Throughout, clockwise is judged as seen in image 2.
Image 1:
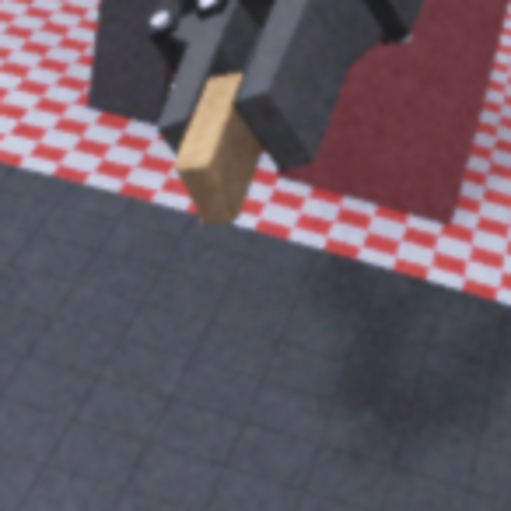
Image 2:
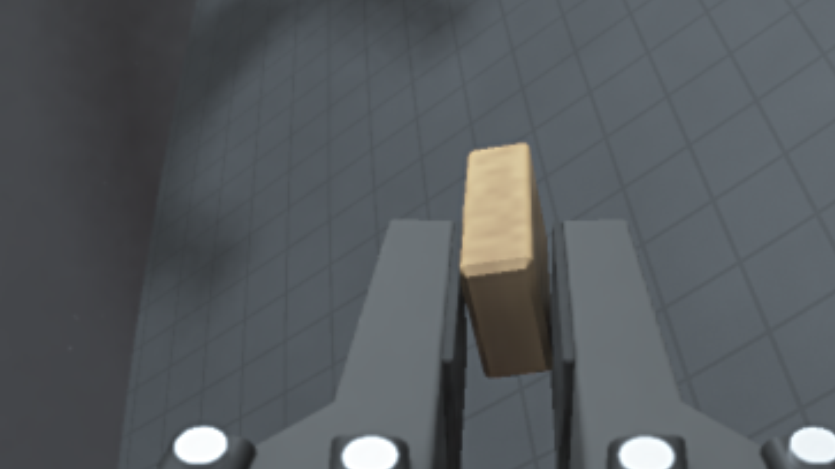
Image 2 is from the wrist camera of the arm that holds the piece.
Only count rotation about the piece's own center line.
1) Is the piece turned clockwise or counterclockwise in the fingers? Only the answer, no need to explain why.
Counterclockwise
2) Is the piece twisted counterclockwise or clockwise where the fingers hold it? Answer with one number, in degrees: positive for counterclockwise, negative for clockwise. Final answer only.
10
